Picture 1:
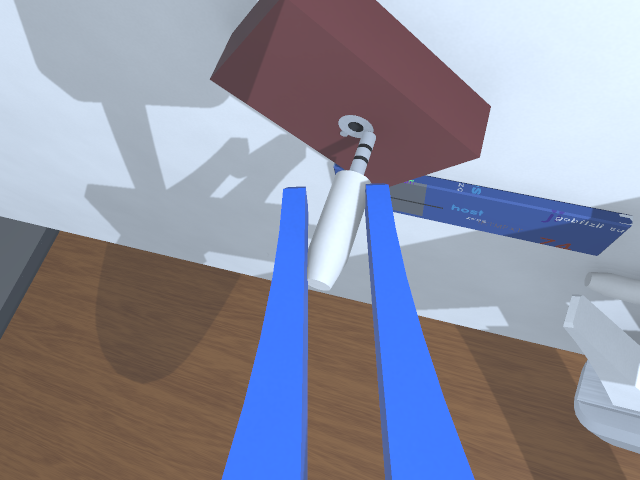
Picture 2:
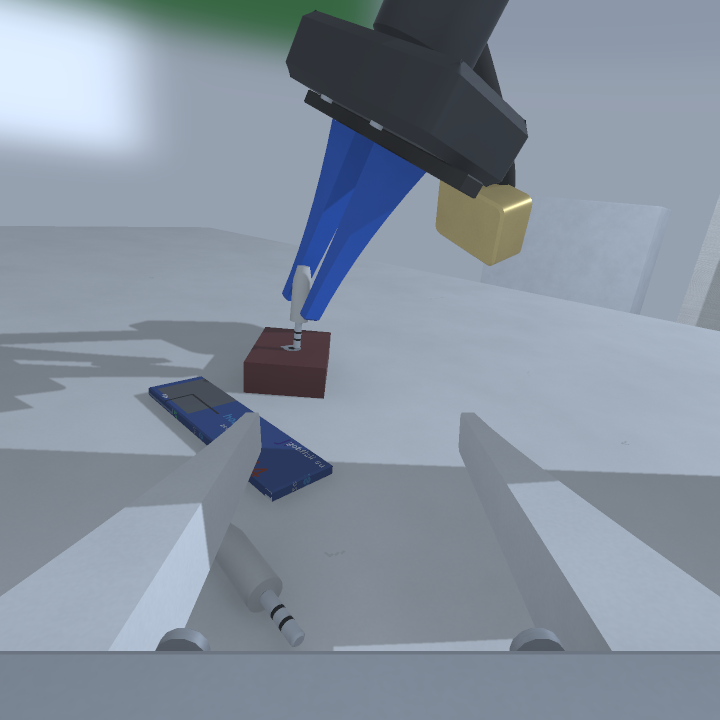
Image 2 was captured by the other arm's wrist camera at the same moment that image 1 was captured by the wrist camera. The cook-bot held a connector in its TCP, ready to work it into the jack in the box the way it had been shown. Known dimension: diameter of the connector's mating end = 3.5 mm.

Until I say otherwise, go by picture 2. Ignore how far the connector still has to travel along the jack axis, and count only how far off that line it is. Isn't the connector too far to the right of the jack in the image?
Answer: Yes
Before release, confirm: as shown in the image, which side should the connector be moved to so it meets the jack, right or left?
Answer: Left
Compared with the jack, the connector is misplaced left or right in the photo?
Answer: Right
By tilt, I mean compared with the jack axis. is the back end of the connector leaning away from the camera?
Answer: yes
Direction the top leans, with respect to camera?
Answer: Away from the camera.
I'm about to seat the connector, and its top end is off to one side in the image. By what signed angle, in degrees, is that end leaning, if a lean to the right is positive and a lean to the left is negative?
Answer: 2°
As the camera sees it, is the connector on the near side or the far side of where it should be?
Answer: the near side
